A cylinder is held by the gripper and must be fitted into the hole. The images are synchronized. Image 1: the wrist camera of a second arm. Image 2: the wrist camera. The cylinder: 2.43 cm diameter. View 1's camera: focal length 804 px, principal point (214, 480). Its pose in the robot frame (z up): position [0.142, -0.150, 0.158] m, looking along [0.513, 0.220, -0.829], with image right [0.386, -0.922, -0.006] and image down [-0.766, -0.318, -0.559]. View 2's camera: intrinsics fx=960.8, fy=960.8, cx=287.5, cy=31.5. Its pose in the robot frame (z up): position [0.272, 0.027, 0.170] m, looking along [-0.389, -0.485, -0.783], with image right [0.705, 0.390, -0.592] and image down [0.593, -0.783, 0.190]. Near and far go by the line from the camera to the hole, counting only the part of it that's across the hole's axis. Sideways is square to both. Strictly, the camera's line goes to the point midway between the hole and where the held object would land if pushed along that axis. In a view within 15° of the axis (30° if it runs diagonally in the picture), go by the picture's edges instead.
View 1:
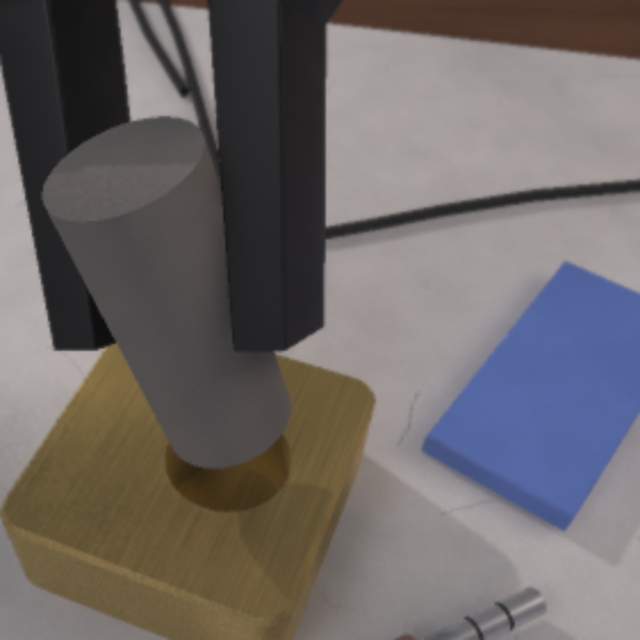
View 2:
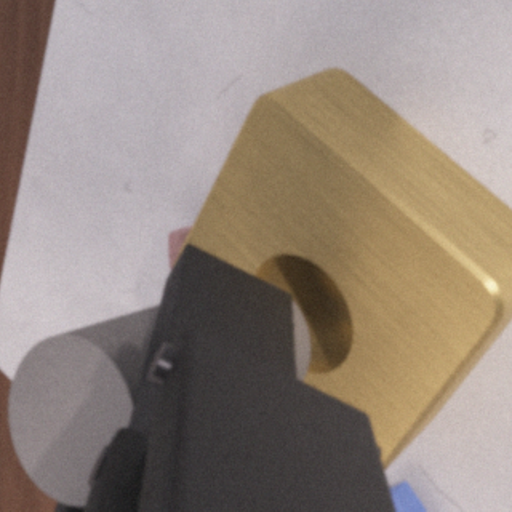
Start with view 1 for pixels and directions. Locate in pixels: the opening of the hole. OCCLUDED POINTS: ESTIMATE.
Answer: (228, 457)

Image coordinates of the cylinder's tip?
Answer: (228, 417)

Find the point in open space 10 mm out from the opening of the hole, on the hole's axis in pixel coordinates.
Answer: (228, 427)

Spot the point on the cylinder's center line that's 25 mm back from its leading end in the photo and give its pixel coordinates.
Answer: (186, 319)

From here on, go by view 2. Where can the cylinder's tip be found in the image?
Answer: (255, 342)

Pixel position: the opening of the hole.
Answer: (300, 313)

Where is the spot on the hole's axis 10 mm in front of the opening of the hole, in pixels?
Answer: (270, 335)

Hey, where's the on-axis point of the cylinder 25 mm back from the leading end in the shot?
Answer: (181, 372)

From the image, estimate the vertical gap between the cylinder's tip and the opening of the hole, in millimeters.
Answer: 14

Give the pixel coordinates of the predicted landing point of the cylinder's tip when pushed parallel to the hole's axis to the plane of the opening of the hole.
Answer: (297, 312)

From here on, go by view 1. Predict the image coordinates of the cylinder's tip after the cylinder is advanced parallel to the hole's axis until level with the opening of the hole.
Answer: (227, 460)

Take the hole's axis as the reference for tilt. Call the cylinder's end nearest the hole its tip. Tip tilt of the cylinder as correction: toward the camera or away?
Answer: As correction, the tip should be tilted 4° away from the camera.

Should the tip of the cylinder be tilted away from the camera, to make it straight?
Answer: Yes

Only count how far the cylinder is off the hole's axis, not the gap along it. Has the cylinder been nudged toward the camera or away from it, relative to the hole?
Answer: Toward it

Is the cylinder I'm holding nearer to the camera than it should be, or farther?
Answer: It's nearer than it should be.

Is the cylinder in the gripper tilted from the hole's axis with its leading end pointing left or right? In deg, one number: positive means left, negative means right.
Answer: -17
